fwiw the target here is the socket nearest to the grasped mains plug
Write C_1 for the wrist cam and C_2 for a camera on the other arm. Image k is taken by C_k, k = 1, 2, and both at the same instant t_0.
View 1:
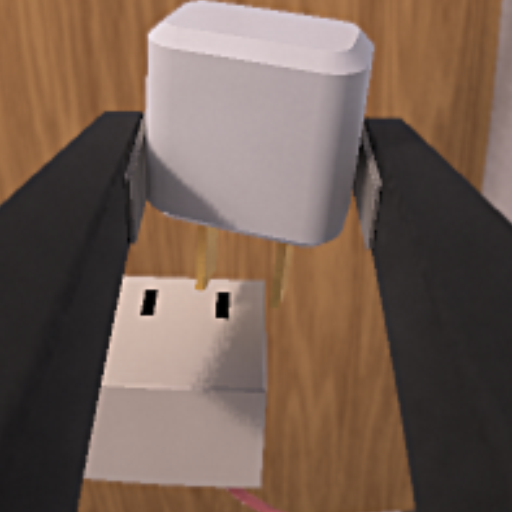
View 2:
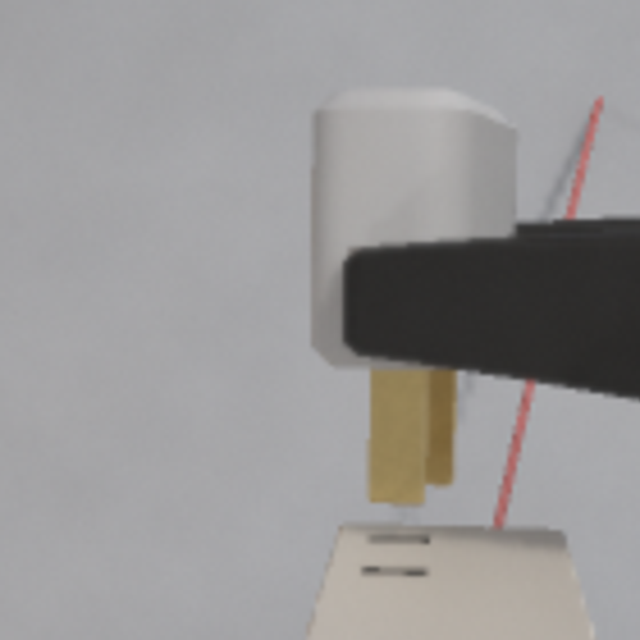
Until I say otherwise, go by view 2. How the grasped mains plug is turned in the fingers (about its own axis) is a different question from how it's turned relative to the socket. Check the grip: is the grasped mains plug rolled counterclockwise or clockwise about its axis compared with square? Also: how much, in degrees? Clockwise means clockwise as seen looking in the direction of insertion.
clockwise, 15°
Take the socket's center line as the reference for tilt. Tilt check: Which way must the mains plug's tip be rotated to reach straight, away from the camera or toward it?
The tip must be rotated 3° away from the camera.
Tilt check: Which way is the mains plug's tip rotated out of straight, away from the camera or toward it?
The tip is rotated 3° toward the camera.
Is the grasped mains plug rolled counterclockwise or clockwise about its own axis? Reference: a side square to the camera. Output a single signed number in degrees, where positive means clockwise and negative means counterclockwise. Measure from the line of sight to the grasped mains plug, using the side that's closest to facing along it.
17
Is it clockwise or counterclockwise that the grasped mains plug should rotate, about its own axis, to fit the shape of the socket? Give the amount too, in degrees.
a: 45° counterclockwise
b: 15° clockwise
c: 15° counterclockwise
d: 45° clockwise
c
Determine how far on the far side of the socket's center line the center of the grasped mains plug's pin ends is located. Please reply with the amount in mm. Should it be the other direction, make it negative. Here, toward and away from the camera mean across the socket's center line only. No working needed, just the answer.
9.5
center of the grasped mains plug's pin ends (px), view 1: [241, 289]
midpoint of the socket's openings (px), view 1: [185, 303]
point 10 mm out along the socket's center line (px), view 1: [184, 258]
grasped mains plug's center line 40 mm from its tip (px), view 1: [260, 66]
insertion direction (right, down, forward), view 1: [-0.02, 0.90, 0.43]
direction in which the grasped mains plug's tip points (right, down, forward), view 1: [-0.07, 0.90, 0.43]
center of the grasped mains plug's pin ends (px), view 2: [412, 493]
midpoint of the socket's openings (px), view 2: [396, 554]
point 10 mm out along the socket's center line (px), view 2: [398, 468]
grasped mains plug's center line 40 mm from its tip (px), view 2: [420, 156]
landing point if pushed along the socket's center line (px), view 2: [412, 532]
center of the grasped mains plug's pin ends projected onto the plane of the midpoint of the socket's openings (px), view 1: [241, 311]
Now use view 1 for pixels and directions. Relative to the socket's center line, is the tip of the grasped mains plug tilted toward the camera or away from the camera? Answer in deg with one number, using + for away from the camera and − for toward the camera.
0
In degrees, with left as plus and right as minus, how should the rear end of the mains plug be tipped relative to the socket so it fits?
+3°
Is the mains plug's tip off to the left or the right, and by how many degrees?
The left, 3°
